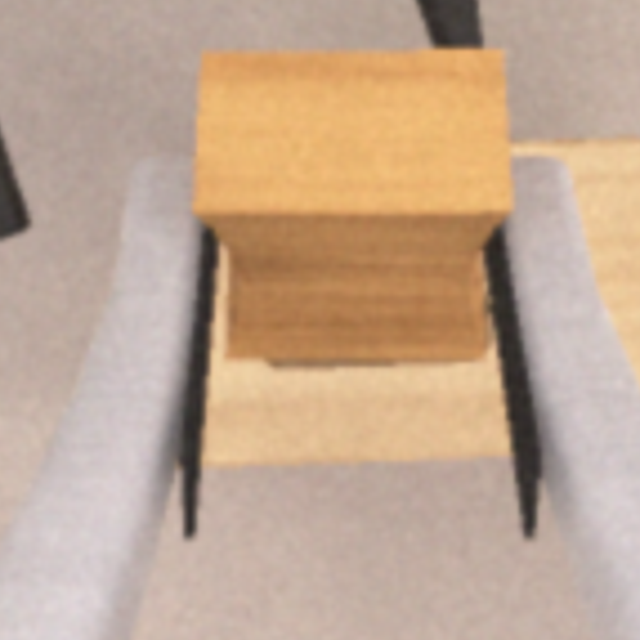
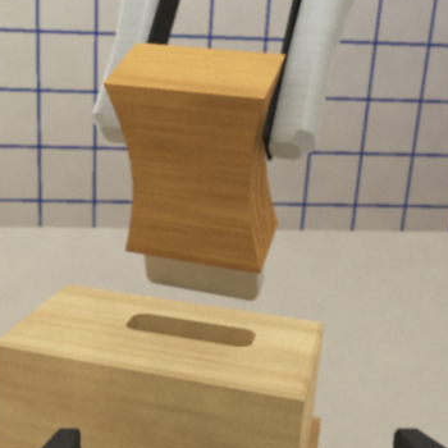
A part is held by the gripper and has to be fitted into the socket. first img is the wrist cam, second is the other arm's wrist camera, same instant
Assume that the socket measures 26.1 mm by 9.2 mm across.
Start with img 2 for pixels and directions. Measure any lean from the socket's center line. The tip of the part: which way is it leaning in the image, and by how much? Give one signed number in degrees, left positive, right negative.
-5°
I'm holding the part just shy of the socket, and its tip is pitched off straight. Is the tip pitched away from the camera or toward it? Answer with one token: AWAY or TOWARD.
AWAY
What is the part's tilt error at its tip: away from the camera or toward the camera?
The tip is off by 22° away from the camera.
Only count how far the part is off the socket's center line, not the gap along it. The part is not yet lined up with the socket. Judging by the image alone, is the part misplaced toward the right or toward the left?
Toward the right
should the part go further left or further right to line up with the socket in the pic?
further left
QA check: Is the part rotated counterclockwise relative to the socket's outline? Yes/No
No
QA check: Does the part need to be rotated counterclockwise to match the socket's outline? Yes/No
Yes
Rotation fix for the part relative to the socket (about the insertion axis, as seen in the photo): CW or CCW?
CCW
